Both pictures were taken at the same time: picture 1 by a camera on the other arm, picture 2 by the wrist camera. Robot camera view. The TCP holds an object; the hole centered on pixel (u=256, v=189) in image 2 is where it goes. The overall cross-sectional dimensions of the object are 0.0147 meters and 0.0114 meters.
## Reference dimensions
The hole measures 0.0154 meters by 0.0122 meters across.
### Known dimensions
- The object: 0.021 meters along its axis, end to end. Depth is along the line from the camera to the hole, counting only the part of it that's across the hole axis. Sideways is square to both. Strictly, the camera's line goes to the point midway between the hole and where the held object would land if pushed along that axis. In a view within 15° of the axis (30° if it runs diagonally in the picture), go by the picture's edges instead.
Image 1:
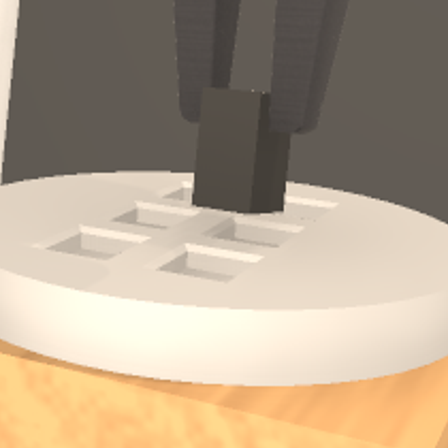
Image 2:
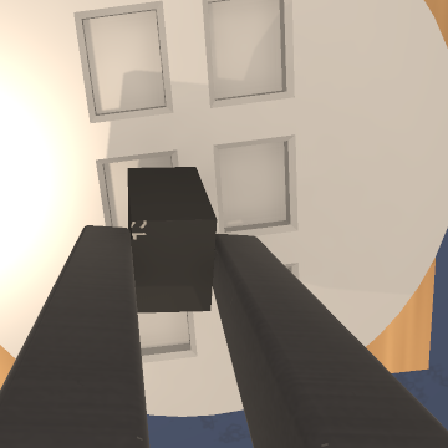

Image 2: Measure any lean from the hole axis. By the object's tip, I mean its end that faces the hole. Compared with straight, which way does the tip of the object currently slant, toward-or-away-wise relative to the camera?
Toward the camera

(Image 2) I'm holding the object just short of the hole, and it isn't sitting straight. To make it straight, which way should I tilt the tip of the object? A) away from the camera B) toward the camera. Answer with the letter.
A

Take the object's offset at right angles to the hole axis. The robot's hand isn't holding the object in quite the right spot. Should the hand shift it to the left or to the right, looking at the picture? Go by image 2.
It should shift it to the right.

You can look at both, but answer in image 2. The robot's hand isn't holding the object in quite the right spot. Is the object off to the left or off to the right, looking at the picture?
It's off to the left.

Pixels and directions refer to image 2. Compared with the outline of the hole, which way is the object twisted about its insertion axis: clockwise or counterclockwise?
It's twisted clockwise.

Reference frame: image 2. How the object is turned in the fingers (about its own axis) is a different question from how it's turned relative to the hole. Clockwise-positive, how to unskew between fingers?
+5°

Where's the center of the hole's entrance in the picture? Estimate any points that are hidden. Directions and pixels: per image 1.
(149, 214)

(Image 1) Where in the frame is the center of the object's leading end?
(238, 208)

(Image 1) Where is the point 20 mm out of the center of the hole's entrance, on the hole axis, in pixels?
(154, 110)

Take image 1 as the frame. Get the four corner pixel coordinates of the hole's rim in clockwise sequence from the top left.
(102, 217), (137, 202), (195, 211), (162, 227)

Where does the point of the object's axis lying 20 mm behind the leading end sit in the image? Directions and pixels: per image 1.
(248, 99)

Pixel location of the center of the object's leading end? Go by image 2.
(161, 207)

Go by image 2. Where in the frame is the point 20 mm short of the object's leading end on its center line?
(172, 263)

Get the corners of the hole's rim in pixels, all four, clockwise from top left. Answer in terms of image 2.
(219, 150), (289, 141), (292, 226), (225, 234)

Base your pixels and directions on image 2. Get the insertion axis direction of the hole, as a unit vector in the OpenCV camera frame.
[-0.02, -0.34, 0.94]

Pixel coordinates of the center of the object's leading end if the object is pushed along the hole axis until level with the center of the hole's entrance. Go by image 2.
(160, 202)

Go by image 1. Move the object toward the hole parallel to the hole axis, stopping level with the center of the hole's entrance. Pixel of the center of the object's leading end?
(237, 228)

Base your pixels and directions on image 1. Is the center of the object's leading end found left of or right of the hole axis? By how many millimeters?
Right, 16.2 mm

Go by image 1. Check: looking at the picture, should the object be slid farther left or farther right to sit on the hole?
Farther left
